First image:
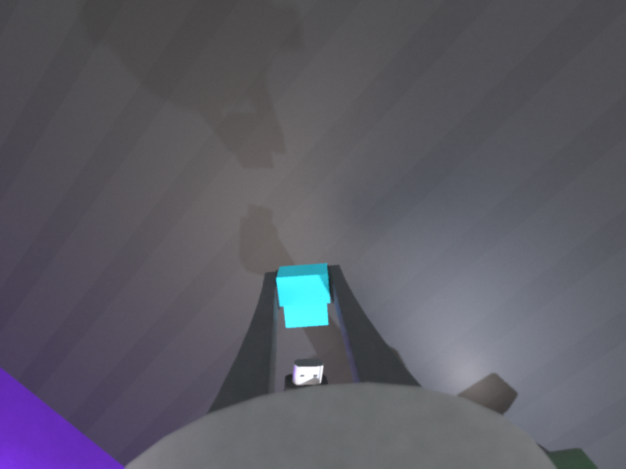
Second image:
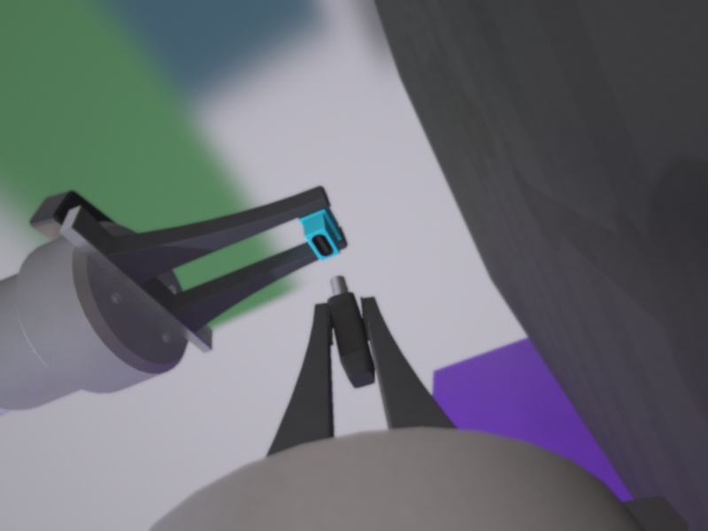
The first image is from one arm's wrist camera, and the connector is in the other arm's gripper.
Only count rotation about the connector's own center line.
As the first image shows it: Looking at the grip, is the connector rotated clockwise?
yes
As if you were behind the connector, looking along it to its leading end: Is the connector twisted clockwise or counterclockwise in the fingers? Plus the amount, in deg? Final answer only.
counterclockwise, 7 degrees
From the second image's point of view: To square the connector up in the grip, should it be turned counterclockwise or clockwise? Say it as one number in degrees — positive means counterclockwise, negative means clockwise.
-7
